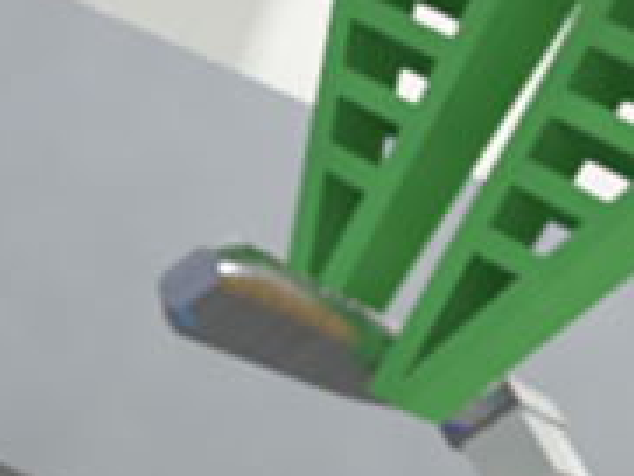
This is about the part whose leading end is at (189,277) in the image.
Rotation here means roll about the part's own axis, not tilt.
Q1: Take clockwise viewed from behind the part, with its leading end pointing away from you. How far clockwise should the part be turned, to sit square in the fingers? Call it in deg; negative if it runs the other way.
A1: +27
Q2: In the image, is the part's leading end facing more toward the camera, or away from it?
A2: toward
